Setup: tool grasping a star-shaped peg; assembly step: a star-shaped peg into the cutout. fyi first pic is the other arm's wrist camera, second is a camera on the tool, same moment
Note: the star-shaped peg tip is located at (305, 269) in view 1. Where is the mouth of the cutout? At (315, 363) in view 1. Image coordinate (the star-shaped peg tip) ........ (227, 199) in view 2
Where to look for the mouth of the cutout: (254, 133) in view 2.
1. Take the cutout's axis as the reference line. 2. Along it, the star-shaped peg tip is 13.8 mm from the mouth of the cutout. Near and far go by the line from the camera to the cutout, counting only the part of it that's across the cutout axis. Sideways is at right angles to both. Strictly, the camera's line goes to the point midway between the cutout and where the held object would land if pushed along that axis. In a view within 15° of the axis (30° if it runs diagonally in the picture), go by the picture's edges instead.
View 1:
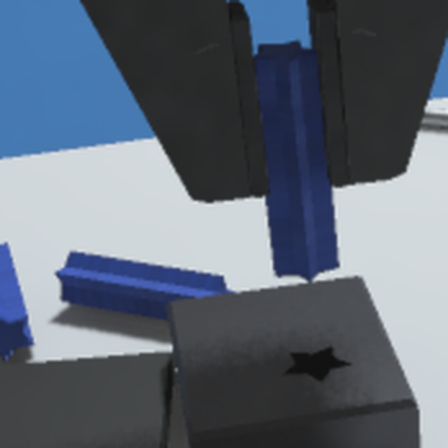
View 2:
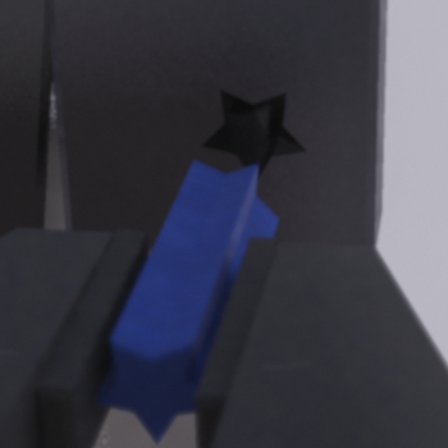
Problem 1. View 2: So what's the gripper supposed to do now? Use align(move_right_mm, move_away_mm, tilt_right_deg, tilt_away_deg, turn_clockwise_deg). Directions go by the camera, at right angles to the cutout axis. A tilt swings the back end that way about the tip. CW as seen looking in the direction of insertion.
align(0.1, 0.0, 0, 0, 0)
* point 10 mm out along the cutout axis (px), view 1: (308, 296)
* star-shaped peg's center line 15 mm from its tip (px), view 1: (294, 157)
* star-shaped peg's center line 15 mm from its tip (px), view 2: (192, 290)
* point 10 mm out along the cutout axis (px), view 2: (236, 180)
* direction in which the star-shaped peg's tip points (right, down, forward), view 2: [0.02, -0.44, 0.90]
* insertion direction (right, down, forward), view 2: [0.02, -0.44, 0.90]
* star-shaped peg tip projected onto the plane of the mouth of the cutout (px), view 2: (253, 133)
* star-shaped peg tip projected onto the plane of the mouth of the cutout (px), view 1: (315, 363)
